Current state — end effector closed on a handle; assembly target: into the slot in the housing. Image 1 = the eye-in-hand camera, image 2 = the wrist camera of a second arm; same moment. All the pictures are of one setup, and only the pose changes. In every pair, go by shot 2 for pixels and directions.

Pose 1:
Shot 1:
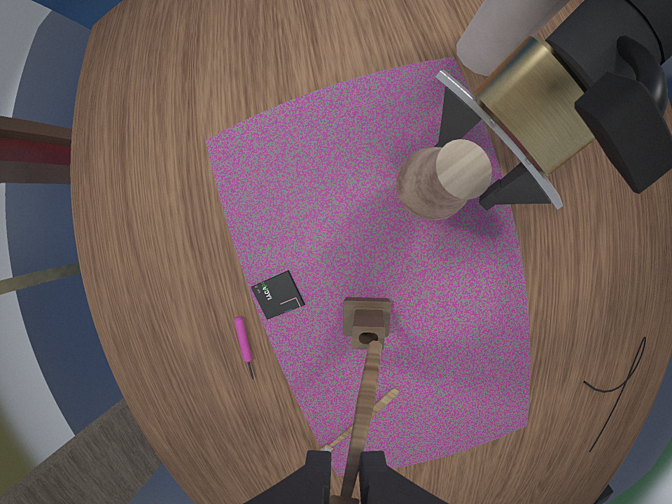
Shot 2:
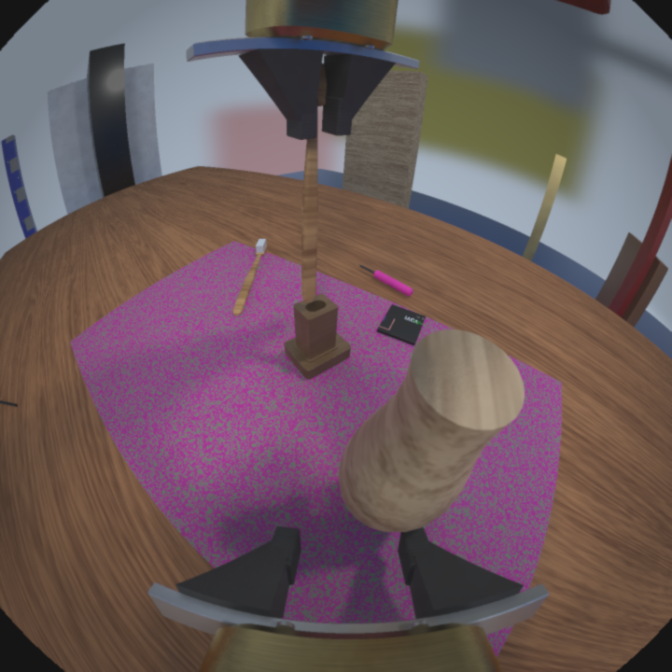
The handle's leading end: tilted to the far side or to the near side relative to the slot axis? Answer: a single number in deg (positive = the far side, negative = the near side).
-9
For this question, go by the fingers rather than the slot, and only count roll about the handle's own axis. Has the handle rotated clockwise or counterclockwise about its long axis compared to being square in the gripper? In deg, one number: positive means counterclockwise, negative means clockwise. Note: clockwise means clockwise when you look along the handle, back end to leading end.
1
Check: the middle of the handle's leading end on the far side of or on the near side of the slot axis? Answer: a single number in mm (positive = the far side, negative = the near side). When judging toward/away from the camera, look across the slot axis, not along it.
-2.7
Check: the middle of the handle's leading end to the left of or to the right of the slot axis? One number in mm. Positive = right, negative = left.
-4.3
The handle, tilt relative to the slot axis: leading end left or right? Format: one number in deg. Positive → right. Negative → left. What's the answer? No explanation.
0
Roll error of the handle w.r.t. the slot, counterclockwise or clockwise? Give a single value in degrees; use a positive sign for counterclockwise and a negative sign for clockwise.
0

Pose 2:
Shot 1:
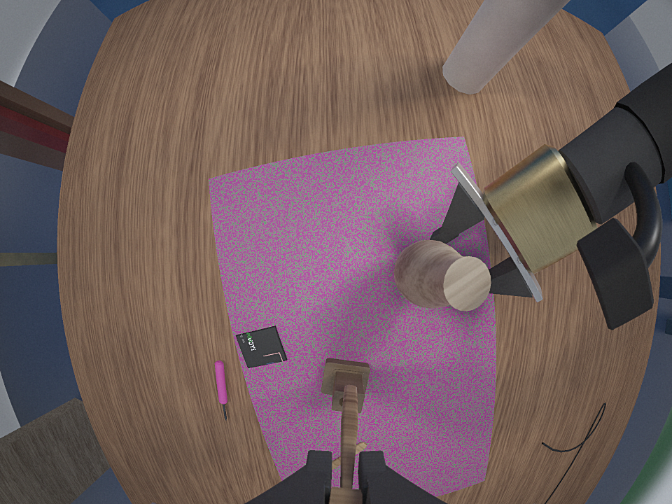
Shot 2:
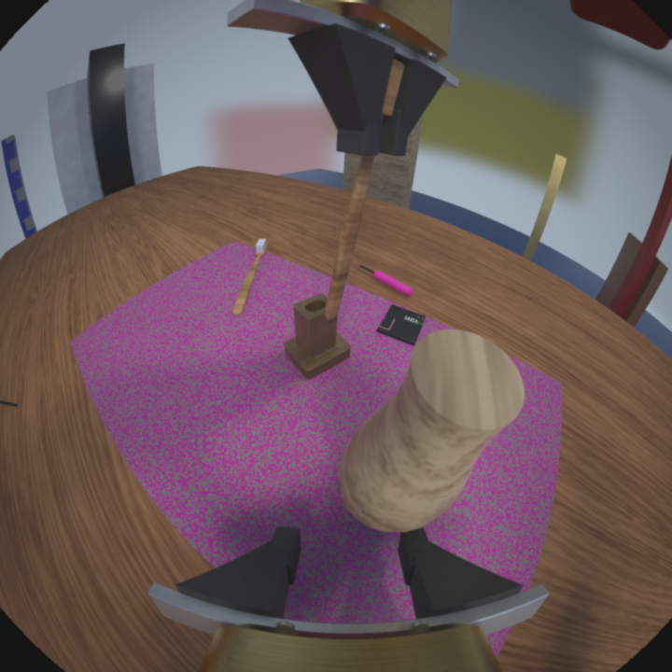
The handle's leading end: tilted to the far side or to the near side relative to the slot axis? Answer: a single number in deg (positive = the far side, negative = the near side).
3
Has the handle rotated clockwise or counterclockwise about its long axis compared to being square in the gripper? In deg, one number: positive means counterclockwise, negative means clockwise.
-7
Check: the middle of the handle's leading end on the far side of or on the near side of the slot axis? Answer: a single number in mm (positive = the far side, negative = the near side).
-11.7
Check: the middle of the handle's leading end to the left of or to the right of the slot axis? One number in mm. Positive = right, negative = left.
9.4
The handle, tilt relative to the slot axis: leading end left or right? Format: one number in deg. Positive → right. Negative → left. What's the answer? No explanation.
-7
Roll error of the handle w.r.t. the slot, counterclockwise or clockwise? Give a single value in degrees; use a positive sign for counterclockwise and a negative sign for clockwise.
1

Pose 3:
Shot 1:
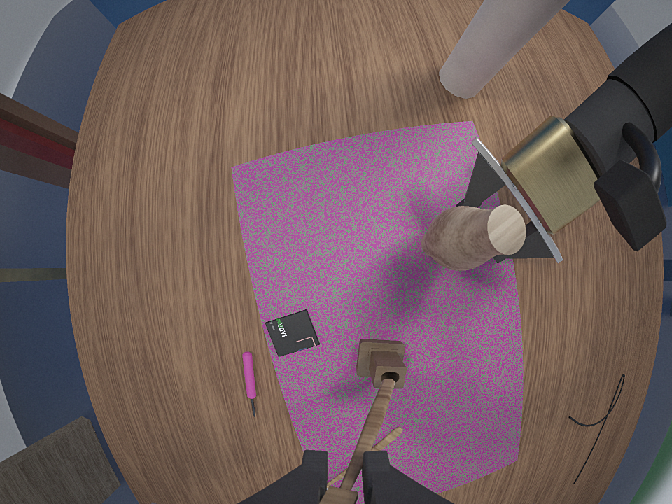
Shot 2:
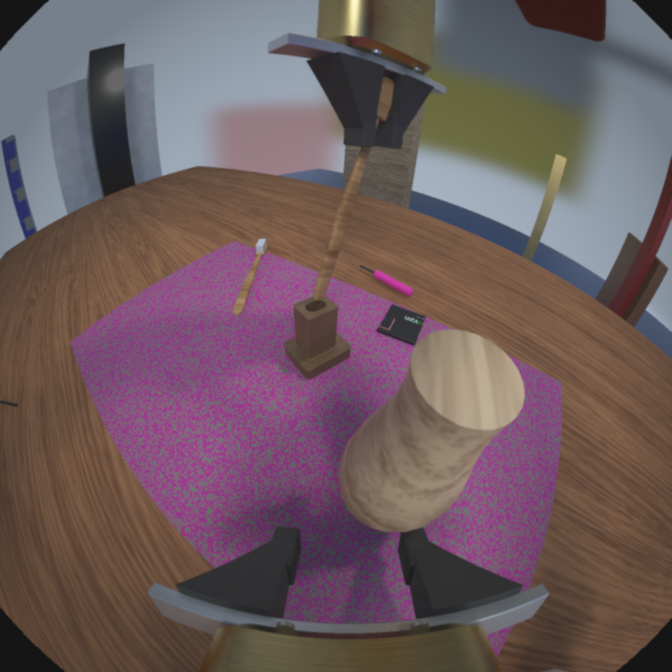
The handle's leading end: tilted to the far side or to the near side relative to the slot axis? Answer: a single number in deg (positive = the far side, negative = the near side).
-10
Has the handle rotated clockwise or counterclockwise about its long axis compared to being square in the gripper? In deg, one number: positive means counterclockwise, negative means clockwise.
0
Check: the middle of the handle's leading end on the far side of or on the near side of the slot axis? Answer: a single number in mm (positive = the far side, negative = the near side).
1.1
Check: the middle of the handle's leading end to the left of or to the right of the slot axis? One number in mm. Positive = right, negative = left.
1.2
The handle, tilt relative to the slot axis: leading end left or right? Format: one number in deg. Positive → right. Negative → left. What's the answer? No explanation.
-14
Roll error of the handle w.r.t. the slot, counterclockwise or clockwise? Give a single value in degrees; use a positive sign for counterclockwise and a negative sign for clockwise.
5
